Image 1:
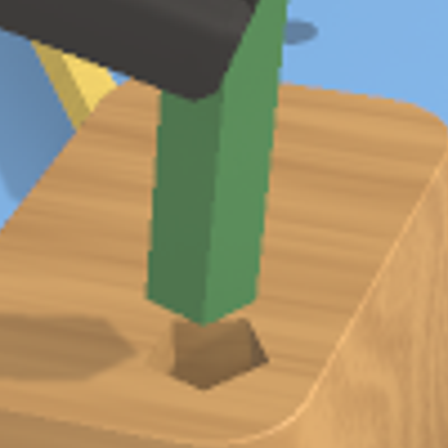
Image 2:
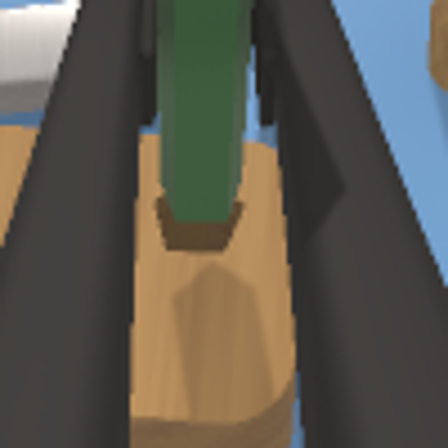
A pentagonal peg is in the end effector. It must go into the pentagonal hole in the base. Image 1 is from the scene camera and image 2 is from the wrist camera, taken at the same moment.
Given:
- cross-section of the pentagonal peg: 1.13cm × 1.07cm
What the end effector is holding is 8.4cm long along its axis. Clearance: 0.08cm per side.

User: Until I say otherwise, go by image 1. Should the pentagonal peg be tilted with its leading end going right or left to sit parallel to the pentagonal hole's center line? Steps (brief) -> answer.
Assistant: Leading end at (200, 289)
20 mm back along its center line: (213, 136)
If it were straight, that would be at (187, 123)
The difference has a component of 25.1 px right
At about 10.21 px/mm, that's 25.1 / 10.21 = 2.5 mm
Its back end leans asin(2.5 / 20) = 7° that way, so its leading end points left
Final answer: Right

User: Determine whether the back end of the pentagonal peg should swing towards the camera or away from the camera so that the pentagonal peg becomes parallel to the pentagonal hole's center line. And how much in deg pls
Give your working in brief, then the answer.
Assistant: If it were straight, the pentagonal peg would be seen about 55° from end-on
It's seen about 49° from end-on
Its back end leans 55 - 49 = 6° towards the camera, so its leading end points away from the camera
Final answer: Away, 6°

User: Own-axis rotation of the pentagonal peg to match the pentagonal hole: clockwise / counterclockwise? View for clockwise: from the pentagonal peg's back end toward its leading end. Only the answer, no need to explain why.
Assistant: Clockwise
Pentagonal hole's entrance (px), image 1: (207, 351)
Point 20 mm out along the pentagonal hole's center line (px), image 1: (195, 191)
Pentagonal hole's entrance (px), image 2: (198, 216)
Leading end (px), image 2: (200, 192)
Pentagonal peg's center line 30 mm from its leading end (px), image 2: (204, 56)
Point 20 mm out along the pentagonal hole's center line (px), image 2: (189, 156)
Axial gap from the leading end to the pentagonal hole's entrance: 8.4 mm
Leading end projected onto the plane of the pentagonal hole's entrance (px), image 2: (204, 216)
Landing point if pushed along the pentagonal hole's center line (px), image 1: (205, 355)
